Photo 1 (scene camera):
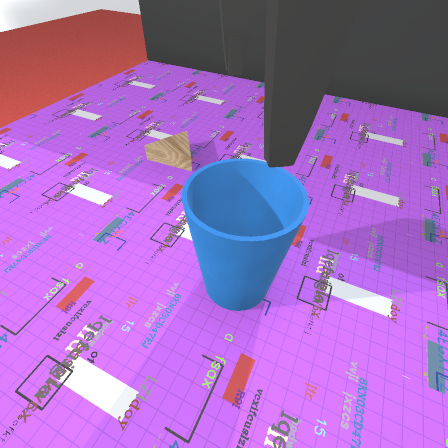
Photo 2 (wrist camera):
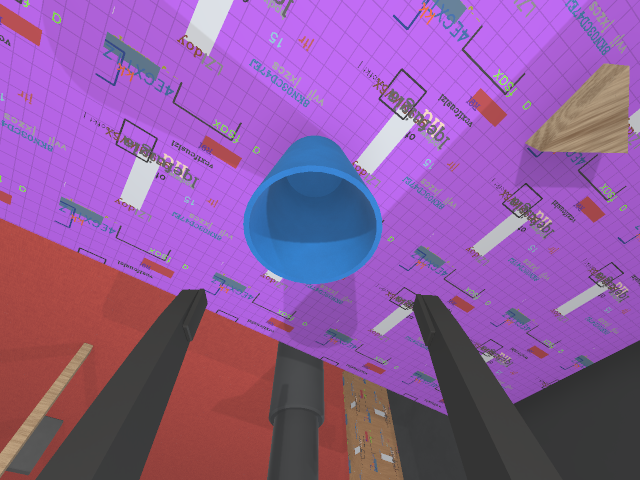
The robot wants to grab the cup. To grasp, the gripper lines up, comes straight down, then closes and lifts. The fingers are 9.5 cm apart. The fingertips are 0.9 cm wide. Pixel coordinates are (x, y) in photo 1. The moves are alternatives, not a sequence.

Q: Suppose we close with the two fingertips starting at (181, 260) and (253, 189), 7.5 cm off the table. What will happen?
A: It's held firmly, and lifts cleanly.

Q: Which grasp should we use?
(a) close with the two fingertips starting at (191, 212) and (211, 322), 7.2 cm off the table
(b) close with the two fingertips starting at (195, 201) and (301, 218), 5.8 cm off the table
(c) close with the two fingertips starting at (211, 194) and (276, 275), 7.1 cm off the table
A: (c)

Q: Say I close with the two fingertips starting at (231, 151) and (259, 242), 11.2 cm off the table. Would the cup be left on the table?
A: Yes.

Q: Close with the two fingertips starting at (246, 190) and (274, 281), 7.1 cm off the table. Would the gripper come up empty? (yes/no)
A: no

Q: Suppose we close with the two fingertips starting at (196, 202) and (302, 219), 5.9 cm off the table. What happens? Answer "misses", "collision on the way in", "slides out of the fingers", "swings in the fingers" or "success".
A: slides out of the fingers

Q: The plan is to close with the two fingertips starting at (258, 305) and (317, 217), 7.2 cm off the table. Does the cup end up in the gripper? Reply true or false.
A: false
